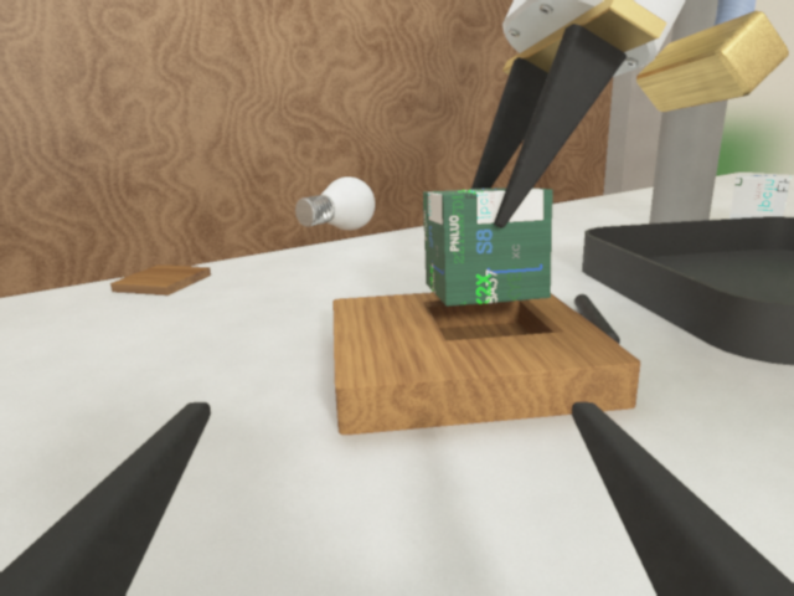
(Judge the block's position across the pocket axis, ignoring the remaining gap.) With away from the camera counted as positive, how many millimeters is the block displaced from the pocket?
7.7 mm
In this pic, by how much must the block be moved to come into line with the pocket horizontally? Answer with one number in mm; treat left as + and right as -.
-1.7 mm
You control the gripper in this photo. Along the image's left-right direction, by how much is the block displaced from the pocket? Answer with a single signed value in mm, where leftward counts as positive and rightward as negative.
+1.7 mm
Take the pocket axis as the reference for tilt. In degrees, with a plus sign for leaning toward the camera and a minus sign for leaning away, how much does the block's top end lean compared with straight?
-5°
